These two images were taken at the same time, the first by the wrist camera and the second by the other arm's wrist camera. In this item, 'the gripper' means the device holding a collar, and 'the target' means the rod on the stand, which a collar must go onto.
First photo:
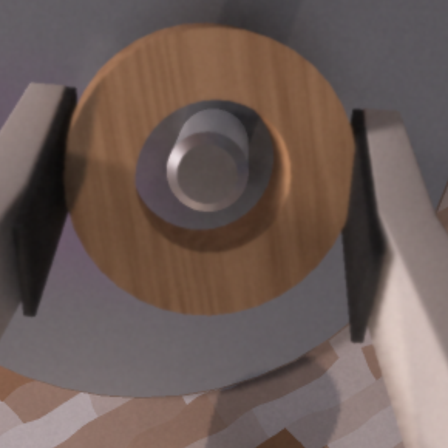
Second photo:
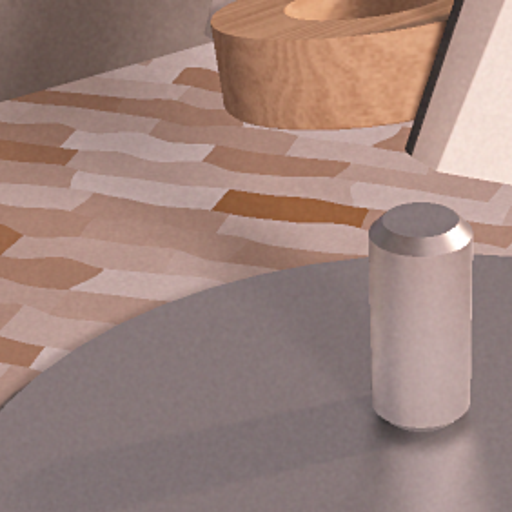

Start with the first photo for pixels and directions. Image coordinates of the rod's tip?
[207, 174]
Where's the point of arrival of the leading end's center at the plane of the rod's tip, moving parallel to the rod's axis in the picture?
[209, 135]
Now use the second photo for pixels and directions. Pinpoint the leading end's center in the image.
[377, 85]
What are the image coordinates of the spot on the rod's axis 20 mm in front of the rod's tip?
[420, 88]
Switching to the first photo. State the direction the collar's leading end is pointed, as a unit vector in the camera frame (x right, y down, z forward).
[-0.15, -0.26, 0.95]
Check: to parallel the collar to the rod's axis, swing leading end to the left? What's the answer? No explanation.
No
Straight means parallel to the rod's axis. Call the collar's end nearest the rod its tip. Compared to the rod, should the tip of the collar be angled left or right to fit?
Right.
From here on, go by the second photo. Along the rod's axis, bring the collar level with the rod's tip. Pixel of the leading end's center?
[380, 233]
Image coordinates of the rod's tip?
[420, 219]
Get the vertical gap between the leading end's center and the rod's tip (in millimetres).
22.2 mm
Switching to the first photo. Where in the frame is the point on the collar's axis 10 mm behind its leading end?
[212, 175]
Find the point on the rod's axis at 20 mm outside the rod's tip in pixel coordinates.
[201, 202]
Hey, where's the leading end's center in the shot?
[202, 160]
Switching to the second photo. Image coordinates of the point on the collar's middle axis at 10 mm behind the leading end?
[368, 11]
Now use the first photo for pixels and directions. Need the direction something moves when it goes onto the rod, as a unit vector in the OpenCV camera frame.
[0.04, -0.25, 0.97]
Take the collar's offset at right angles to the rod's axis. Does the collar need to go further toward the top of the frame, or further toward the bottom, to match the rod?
Further toward the bottom
